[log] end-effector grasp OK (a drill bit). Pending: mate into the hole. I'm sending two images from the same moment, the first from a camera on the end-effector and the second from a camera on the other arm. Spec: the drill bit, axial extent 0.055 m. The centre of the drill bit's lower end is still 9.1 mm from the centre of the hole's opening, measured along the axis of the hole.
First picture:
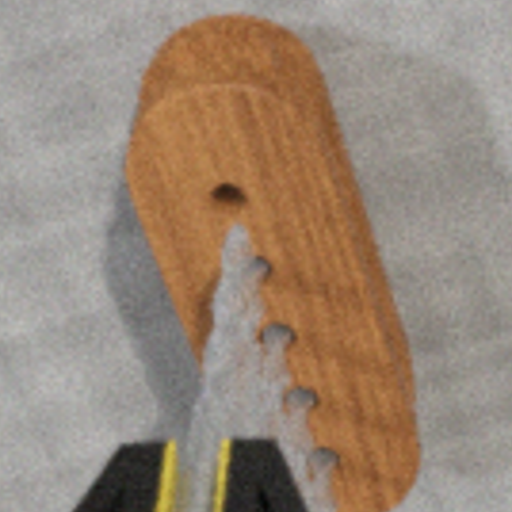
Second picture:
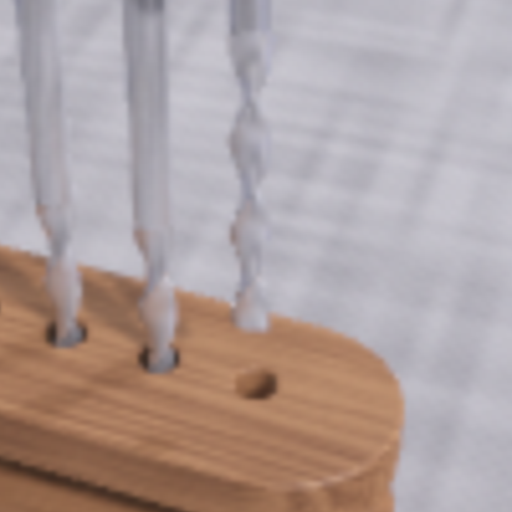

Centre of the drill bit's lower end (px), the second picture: (248, 324)
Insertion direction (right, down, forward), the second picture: [0.05, 0.61, 0.79]
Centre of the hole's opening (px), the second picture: (255, 383)
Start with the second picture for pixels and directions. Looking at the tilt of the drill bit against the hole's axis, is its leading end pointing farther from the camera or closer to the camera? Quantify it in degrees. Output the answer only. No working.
Closer, 3°
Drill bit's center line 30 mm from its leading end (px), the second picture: (250, 29)
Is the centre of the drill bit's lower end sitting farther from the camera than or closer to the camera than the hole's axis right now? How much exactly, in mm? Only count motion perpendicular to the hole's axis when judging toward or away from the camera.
Closer, 2.0 mm
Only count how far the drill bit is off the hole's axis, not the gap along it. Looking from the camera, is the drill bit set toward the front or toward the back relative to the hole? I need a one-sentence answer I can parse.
It is set toward the front.
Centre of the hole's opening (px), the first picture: (227, 201)
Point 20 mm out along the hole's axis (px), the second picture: (257, 215)
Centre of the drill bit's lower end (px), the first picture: (241, 237)
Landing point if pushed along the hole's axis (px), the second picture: (247, 398)
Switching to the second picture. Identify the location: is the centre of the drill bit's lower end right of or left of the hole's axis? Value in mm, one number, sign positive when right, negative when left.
-0.7
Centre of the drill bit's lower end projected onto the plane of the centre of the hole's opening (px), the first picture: (245, 196)
